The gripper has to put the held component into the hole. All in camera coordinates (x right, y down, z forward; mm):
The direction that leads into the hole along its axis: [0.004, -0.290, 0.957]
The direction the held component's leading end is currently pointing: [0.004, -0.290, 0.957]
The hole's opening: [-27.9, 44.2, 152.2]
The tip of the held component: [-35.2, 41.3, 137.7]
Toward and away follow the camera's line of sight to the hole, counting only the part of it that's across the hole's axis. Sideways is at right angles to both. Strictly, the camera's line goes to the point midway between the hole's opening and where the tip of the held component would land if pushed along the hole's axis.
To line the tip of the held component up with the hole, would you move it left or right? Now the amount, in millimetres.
Right, 9 mm
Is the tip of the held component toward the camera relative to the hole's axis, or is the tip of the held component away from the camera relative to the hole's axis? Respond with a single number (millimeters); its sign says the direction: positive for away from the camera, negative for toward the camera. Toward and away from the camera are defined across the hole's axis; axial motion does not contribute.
-4
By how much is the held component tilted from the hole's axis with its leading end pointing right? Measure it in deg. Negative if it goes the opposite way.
0
